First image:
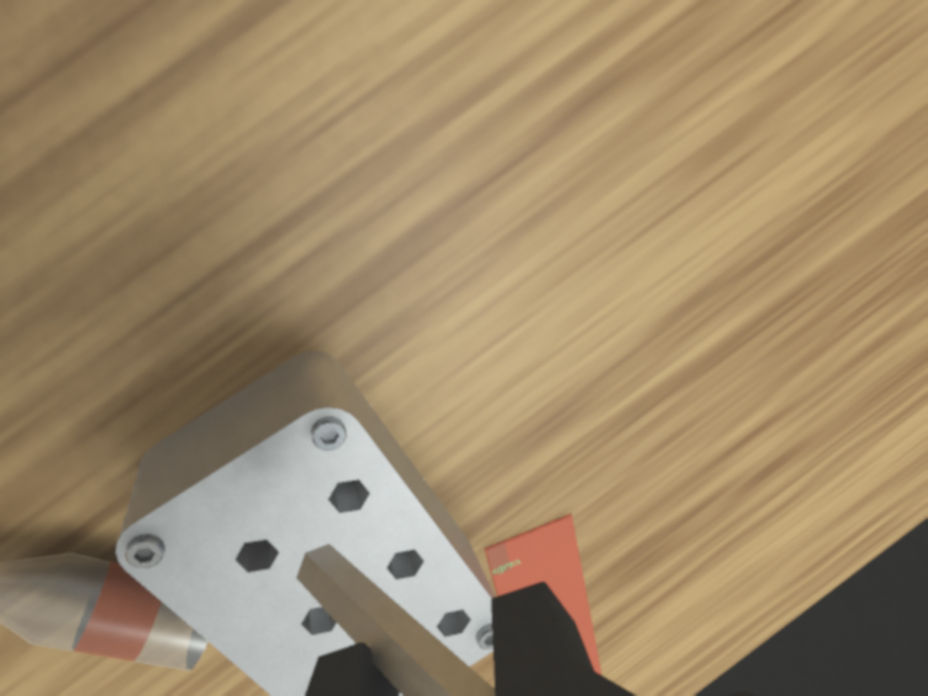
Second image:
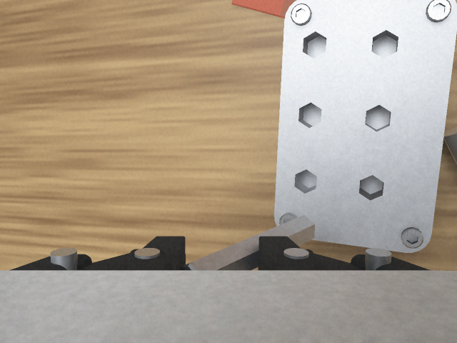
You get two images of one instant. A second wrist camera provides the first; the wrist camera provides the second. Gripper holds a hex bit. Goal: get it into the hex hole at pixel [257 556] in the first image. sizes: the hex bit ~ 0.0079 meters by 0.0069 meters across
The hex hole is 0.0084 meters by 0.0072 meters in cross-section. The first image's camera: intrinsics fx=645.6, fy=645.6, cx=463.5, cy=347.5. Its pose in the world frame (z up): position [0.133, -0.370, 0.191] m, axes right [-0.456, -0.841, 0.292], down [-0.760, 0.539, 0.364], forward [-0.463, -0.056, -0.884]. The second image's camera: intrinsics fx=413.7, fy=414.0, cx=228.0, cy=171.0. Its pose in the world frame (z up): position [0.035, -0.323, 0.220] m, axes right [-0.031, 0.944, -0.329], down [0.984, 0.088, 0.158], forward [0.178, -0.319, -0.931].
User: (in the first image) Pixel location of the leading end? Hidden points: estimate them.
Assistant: (319, 566)
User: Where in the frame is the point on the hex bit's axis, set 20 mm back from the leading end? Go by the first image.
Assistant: (379, 625)
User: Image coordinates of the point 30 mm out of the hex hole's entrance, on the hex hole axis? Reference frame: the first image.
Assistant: (259, 683)
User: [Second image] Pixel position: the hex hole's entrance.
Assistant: (371, 187)
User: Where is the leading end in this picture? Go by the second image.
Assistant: (304, 228)
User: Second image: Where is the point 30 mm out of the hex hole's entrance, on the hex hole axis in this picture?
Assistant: (370, 210)
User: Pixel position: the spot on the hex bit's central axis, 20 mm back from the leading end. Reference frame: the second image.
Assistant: (261, 247)
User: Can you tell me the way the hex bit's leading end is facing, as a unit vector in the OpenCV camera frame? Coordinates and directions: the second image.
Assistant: [0.66, -0.14, 0.73]
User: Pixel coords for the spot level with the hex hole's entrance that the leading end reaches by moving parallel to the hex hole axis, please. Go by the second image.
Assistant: (316, 206)
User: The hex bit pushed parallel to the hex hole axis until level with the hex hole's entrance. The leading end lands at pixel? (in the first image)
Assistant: (306, 479)
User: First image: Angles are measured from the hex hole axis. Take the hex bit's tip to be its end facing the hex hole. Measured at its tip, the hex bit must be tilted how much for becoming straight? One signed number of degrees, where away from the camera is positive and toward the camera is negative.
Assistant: -14°
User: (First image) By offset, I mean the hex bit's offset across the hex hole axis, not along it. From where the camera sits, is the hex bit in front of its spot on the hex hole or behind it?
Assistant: in front
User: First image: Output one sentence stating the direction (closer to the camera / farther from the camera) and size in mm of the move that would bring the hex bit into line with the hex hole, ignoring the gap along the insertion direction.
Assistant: Move it 15.9 mm farther from the camera.
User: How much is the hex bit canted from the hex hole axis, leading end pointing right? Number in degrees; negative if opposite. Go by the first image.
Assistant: -18
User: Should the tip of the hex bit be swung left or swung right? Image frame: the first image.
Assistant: It should be swung right.
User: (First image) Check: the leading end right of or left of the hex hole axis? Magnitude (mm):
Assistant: 10.1 mm right
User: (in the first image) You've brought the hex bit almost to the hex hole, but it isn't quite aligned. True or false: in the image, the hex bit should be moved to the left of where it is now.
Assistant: True
